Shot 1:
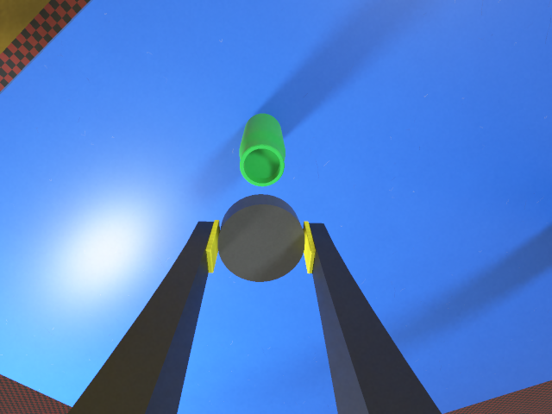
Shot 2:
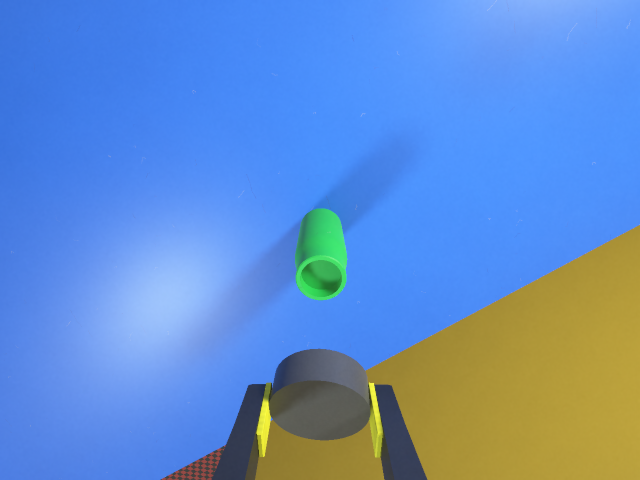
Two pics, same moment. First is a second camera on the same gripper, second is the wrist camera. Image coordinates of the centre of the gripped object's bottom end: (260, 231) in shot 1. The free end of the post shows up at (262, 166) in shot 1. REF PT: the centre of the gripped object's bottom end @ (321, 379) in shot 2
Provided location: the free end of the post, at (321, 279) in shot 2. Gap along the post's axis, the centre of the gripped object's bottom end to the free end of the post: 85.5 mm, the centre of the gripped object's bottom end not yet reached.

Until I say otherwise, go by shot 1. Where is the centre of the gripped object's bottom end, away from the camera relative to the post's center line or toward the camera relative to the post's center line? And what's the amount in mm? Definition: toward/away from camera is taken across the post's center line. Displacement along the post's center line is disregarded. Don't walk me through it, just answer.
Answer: 0 mm
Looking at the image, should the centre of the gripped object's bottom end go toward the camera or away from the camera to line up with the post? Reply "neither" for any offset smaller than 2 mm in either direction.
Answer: neither
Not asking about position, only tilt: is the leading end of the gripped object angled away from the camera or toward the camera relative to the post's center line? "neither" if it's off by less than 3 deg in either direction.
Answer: Away
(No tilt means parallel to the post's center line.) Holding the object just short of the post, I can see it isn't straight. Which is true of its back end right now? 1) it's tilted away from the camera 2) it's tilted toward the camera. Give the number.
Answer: 2
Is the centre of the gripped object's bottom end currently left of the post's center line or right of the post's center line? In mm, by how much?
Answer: 0 mm
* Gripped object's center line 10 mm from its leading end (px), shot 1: (261, 241)
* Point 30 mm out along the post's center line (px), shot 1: (261, 183)
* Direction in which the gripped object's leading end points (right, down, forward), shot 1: [-0.10, -0.36, 0.93]
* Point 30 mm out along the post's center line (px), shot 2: (321, 304)
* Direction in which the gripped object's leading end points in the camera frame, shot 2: [0.06, -0.51, 0.86]
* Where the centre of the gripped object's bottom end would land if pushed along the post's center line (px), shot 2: (321, 278)
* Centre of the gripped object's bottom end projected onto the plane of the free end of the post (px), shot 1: (262, 166)
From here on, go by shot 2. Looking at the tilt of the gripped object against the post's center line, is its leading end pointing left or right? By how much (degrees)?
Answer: Right, 3 deg
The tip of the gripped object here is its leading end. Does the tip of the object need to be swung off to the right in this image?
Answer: No.
